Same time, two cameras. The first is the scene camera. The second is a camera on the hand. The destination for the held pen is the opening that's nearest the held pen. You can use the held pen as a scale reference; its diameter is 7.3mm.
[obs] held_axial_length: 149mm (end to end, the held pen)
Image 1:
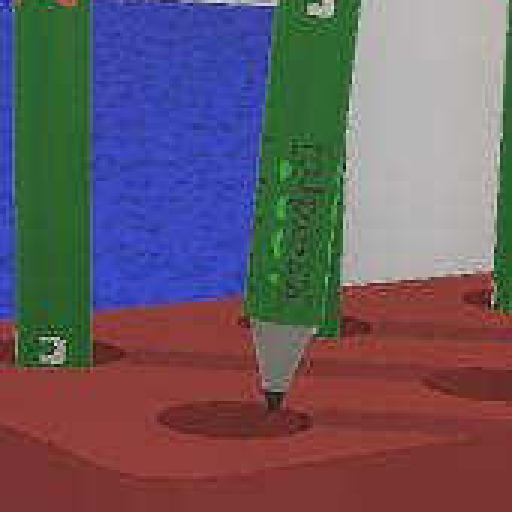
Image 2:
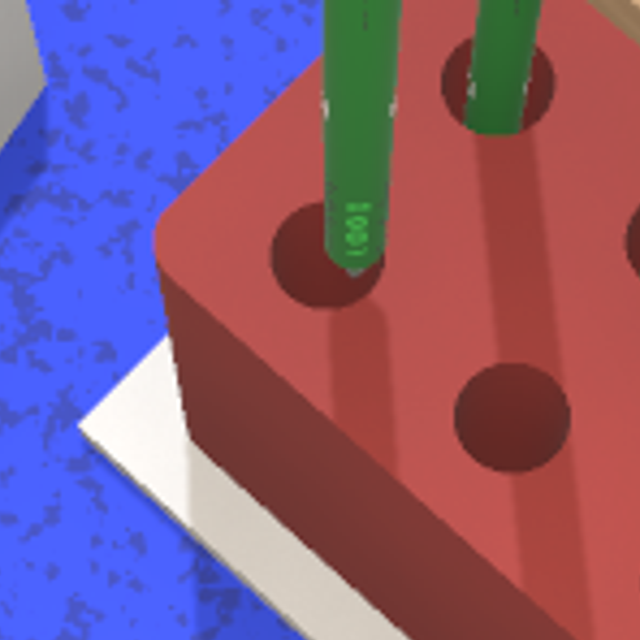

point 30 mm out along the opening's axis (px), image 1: (241, 77)
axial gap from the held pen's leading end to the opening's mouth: 0 mm
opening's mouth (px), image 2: (327, 255)
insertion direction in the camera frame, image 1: [-0.05, 0.94, 0.34]
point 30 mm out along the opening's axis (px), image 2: (327, 87)
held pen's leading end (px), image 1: (272, 411)
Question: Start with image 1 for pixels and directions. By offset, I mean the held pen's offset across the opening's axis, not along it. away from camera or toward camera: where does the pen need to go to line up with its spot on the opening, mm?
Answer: toward camera, 3 mm
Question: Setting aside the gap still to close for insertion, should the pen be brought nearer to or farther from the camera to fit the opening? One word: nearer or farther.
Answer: nearer
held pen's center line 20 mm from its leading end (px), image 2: (356, 186)
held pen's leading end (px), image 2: (354, 275)
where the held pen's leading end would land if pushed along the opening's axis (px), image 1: (272, 413)
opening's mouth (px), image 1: (234, 419)
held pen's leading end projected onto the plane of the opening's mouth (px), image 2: (354, 276)
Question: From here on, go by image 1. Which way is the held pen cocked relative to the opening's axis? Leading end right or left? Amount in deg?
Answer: 5° left
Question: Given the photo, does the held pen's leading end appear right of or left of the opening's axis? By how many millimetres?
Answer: 3 mm right
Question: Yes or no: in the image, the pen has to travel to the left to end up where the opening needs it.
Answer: Yes
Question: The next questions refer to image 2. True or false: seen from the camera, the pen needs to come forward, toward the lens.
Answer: False
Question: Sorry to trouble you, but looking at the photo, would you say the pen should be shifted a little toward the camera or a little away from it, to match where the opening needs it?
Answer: away
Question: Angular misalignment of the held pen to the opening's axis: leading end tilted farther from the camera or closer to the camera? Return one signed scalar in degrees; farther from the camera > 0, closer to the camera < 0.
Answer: 5
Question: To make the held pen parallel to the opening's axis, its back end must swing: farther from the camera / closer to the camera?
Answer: farther
